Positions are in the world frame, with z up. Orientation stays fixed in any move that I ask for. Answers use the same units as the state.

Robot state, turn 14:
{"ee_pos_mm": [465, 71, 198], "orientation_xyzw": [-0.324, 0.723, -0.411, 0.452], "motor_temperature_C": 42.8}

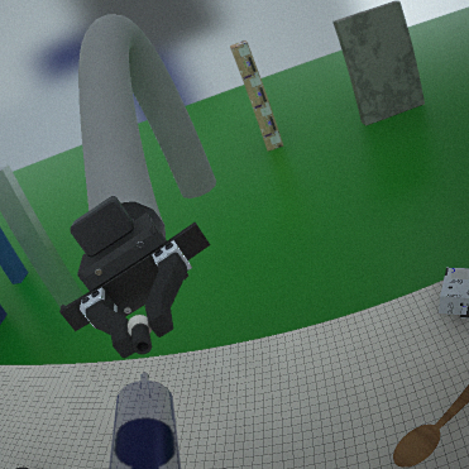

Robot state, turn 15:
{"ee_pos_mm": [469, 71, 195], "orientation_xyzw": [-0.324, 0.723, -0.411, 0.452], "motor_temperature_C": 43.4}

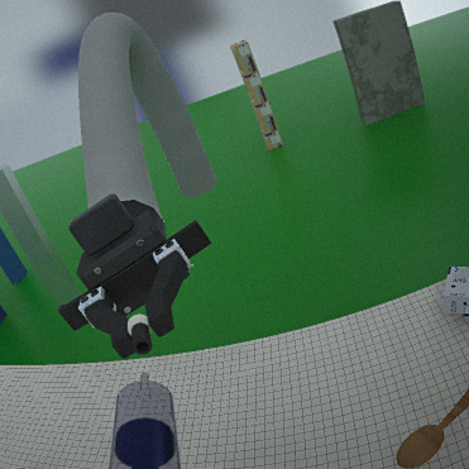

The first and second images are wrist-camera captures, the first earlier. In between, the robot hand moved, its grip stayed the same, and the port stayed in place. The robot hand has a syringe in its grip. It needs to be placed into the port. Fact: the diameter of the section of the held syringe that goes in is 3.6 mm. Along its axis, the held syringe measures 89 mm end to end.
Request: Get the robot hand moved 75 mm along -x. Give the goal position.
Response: [394, 71, 195]
